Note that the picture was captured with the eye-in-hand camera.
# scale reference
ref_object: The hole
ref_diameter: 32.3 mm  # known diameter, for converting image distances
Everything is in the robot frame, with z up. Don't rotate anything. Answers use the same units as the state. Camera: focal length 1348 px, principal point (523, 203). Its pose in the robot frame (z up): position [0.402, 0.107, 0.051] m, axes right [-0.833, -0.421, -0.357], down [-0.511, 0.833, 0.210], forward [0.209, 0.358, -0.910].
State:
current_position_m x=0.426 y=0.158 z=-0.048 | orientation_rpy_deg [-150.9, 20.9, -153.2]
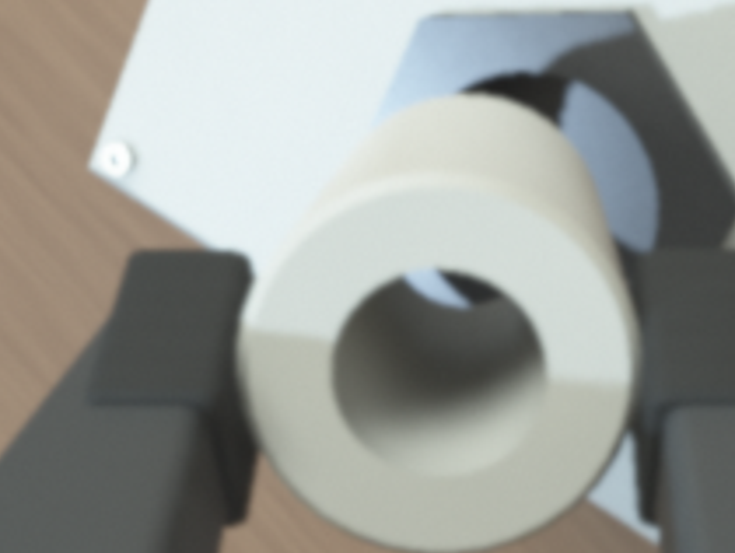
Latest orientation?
[-150.9, 20.9, -153.2]
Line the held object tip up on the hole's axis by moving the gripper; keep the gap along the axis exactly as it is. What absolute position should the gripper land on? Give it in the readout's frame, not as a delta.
x=0.425 y=0.157 z=-0.048
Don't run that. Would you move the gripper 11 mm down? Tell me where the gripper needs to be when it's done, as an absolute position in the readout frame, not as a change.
x=0.426 y=0.158 z=-0.059
